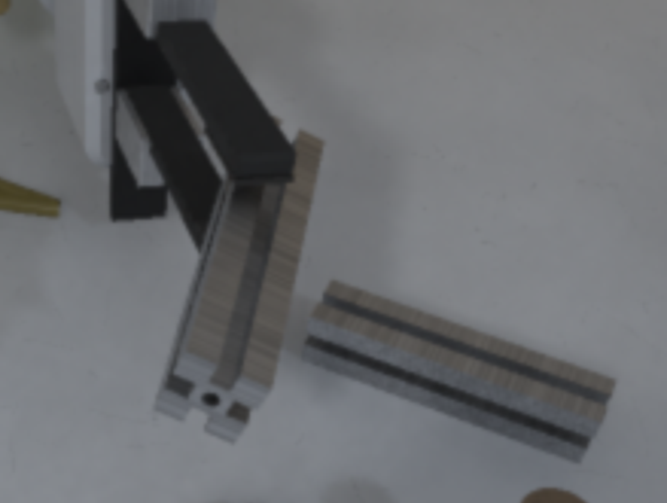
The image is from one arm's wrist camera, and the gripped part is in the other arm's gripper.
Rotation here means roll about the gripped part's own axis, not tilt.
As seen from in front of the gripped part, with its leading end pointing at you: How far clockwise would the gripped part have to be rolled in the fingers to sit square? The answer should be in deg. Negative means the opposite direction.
-19
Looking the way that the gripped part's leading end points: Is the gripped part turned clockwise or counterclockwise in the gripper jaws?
Counterclockwise
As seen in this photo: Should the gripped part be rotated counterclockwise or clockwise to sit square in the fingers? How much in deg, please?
Counterclockwise, 19 deg
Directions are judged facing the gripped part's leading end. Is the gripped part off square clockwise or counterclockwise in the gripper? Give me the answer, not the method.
Clockwise
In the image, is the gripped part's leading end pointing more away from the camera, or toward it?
Toward
